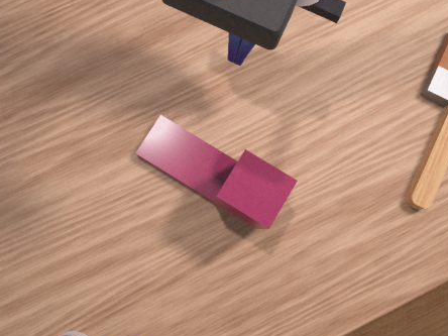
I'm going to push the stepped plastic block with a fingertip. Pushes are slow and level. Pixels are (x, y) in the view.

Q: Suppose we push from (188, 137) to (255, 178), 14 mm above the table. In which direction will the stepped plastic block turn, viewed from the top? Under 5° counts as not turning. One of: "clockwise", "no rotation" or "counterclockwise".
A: clockwise
